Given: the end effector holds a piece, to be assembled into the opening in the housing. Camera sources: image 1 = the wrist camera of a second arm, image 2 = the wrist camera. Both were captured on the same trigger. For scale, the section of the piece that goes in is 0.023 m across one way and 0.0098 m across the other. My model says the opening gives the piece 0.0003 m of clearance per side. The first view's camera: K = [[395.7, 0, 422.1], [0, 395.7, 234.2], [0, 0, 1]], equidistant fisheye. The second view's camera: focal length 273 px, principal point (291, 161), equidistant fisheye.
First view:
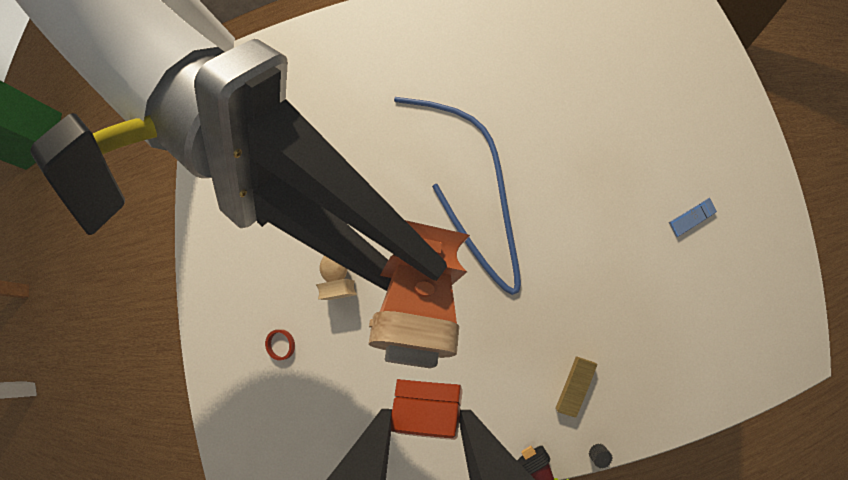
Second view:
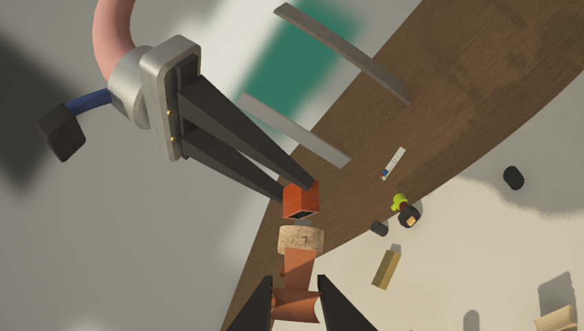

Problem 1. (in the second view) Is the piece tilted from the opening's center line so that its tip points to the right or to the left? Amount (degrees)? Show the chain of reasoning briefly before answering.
Tip at (302, 223)
50 mm back along its center line: (294, 297)
If it were straight, that would be at (302, 297)
The difference has a component of 7.6 px to the left
At about 1.57 px/mm, that's 7.6 / 1.57 = 4.8 mm
Its rear end leans asin(4.8 / 50) = 6° that way, so its tip points to the right
Final answer: right, 6°
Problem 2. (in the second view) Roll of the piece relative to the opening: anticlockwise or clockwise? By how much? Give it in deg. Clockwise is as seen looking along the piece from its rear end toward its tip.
anticlockwise, 25°
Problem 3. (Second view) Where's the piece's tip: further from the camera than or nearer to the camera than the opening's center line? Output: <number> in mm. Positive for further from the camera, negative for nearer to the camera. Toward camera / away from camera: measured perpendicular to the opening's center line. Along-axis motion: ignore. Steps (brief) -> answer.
The second view: tip at (302, 223), opening at (300, 215)
The first view: tip at (410, 364), opening at (430, 385)
Let g be the gap along the axis, d the offset away from the second view's camera, and s the offset to the right in the second view
s ≈ 1.1 mm
In the second view it looks 5.5 mm out along the axis: 0.97 g + 0.23 d = 5.5
In the first view it looks -10.2 mm across the axis (right is positive): 0.94 d - 0.33 s = -10.2
Solving: g = 8.2 mm, d = -10.5 mm
Final answer: -10.5
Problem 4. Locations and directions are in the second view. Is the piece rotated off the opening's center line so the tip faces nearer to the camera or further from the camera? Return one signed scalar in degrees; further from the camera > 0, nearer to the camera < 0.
3
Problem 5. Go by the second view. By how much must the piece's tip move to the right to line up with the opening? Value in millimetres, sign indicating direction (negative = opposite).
-1.1
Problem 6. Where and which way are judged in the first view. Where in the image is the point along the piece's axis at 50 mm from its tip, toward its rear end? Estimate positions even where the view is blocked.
(422, 264)
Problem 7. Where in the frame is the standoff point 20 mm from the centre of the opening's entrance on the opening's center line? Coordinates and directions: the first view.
(435, 344)
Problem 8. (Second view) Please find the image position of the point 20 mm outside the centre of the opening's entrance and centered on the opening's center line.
(300, 242)
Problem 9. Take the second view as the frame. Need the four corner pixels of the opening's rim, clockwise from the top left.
(286, 217), (301, 210), (315, 212), (299, 218)
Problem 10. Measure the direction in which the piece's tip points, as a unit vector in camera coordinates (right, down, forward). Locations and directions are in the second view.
[0.10, -0.89, 0.45]
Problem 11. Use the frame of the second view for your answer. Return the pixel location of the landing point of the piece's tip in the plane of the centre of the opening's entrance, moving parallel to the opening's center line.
(302, 211)
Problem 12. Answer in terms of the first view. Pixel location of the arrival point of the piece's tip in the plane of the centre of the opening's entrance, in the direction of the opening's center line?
(408, 381)
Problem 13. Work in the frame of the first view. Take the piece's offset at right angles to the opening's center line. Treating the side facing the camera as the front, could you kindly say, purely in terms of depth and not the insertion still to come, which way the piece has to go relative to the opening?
Toward the back
